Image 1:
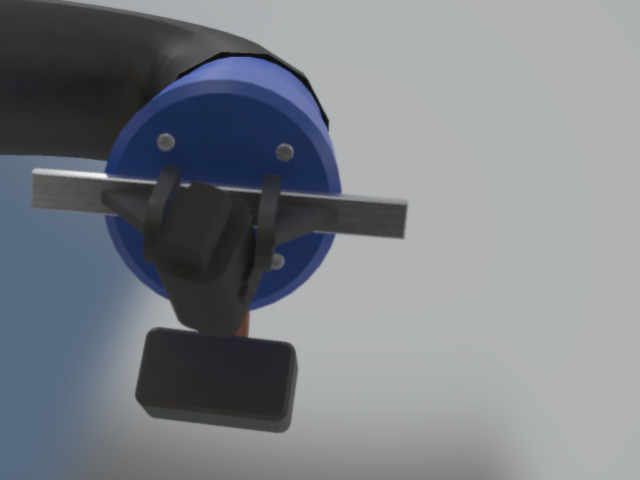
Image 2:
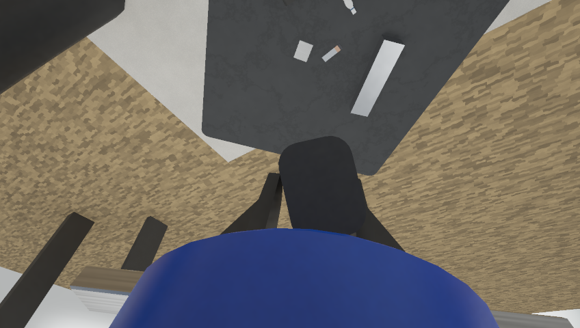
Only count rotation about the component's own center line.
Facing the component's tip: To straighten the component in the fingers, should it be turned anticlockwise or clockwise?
Anticlockwise
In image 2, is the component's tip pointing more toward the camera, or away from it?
Away
